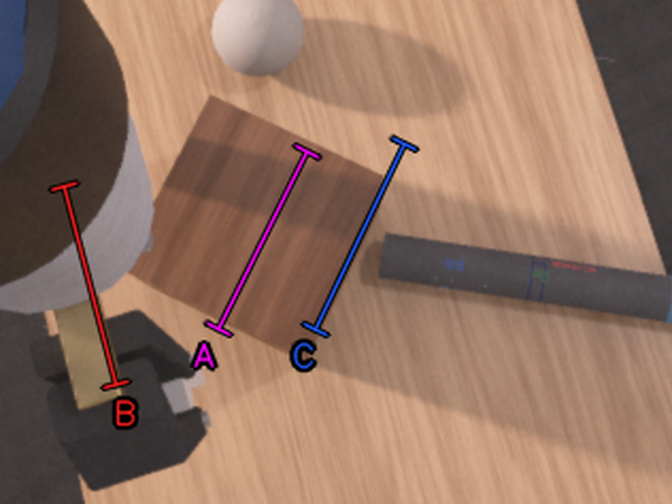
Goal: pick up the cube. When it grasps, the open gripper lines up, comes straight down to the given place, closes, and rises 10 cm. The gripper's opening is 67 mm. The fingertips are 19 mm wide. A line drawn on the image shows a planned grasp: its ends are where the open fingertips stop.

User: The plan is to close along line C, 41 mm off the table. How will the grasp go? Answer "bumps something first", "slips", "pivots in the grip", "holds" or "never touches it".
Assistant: bumps something first
